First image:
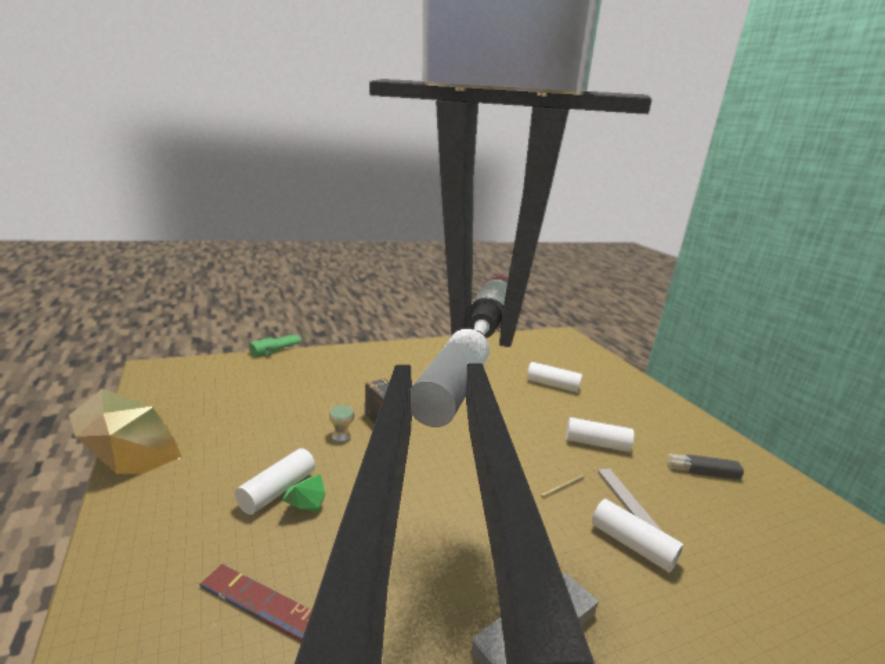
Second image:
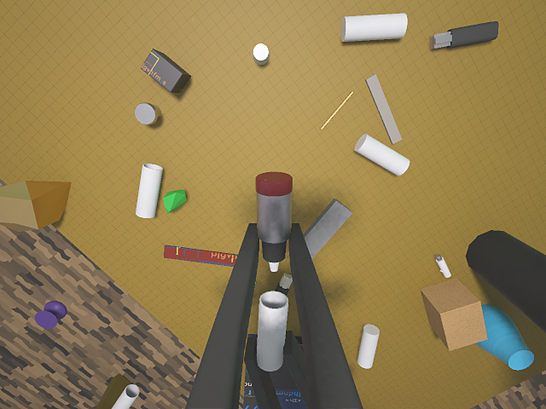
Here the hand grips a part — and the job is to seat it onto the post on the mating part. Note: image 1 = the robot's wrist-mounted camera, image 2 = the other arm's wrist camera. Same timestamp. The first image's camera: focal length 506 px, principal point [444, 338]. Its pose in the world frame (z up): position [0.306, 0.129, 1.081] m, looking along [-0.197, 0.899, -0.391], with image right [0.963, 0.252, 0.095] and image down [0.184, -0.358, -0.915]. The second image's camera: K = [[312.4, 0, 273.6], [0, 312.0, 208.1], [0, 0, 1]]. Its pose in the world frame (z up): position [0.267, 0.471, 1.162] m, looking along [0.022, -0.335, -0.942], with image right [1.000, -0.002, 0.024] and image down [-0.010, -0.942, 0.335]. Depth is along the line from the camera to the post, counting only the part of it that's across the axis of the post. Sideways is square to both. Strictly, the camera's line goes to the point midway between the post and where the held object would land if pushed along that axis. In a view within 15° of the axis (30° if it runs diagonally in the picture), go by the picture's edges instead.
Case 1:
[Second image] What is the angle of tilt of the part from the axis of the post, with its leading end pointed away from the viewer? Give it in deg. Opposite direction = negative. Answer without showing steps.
2.7
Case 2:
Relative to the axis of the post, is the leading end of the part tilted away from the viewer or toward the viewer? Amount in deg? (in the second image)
2.7° away
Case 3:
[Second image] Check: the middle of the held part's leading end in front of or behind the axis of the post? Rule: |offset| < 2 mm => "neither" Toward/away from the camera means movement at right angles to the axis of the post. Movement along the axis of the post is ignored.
in front
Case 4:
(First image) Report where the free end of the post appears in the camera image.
[478, 334]
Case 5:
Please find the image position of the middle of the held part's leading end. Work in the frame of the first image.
[469, 348]
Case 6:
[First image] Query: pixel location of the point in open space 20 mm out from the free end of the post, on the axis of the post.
[469, 352]
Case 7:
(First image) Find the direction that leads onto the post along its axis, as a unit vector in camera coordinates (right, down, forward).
[0.26, -0.43, 0.86]
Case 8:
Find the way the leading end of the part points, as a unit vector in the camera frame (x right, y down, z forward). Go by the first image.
[0.31, -0.38, 0.87]
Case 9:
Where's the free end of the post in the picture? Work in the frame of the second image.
[274, 269]
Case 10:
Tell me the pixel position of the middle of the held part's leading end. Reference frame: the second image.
[274, 299]
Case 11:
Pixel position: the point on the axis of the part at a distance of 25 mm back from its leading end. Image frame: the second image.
[271, 329]
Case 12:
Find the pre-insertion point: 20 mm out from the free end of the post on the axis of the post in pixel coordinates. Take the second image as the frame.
[274, 294]
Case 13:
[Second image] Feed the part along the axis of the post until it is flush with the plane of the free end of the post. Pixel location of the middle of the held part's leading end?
[274, 272]
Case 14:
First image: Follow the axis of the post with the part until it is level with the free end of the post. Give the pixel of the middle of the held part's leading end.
[478, 328]
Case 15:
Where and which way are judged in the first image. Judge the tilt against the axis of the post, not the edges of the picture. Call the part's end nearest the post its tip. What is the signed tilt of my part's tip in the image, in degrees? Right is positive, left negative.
4.1°
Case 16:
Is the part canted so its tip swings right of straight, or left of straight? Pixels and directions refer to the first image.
Right
